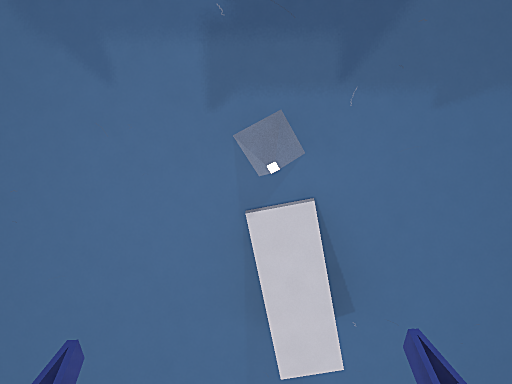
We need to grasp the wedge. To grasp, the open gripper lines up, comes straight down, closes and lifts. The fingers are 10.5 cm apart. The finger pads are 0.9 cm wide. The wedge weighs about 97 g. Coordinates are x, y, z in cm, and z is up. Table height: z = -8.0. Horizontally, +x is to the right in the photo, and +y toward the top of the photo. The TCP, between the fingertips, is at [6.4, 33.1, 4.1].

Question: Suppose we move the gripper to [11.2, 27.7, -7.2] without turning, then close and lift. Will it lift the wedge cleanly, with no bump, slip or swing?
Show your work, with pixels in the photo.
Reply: Open fingertips: [235, 247] and [400, 243]
Their height above the table: 0.8 cm
Way in: clear.
The fingers overlap it by 0.8 cm from their tips.
Width at the pads: 4.1 cm
Once gripped, the pads press on it head-on.
Weight: about 97 g
Center of mass: [298, 302], 4.4 cm horizontally from the middle of where it's gripped
The pads can hold that.
Answer: Yes
